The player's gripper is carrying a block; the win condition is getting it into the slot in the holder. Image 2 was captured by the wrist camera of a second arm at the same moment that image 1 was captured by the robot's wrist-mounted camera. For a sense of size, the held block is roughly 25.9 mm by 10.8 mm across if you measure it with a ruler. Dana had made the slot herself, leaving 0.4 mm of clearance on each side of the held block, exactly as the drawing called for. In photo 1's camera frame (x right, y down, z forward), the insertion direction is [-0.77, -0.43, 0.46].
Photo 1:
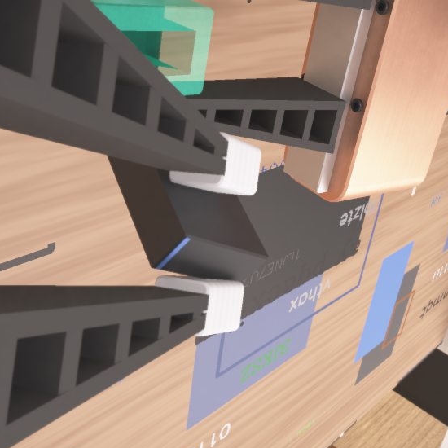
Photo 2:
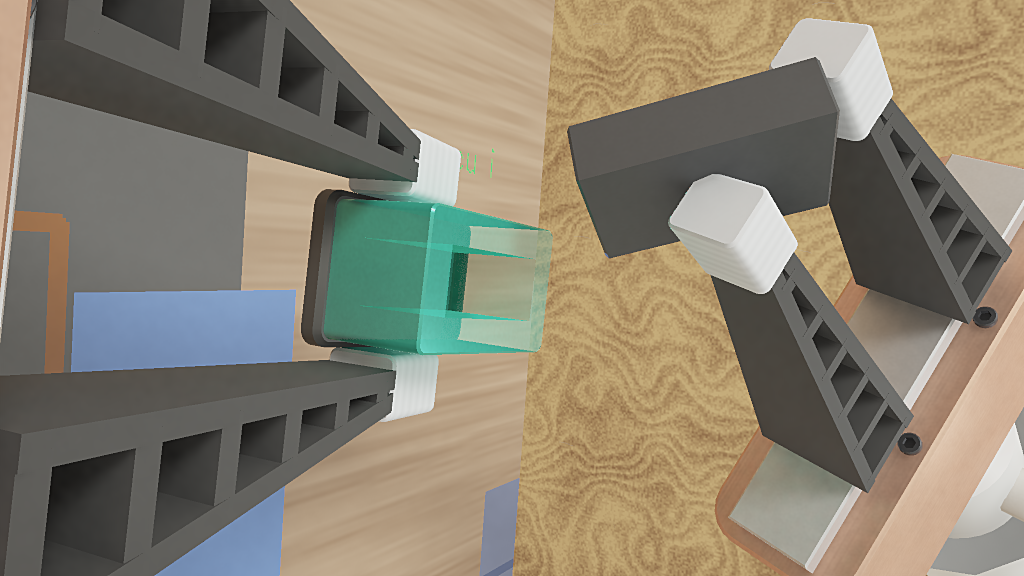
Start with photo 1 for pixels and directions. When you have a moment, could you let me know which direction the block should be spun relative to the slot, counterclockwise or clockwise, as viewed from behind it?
Counterclockwise
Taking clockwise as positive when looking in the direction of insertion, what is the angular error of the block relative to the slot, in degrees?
22°
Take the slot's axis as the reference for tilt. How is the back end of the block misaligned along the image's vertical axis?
Tilted down
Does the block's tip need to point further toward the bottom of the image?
Yes
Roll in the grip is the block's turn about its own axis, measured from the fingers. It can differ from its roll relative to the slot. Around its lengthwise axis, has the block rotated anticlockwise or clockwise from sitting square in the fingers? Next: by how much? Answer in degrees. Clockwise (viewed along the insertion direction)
9° clockwise
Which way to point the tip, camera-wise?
Toward the camera.
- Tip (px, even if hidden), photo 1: (156,139)
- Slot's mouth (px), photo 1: (153,54)
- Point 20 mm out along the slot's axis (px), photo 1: (209,79)
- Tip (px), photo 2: (587,197)
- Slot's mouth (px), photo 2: (494,286)
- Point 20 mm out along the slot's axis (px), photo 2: (599,297)
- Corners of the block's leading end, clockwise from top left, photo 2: (566,131), (596,211), (605,255), (575,180)
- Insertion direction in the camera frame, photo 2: [-0.85, -0.09, 0.52]
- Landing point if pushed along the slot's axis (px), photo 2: (525,195)
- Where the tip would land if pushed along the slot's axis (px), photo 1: (124,121)
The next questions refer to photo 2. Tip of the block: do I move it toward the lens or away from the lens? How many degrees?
Away from the lens, 20°
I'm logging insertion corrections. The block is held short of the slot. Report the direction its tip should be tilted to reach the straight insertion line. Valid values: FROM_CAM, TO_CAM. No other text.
FROM_CAM
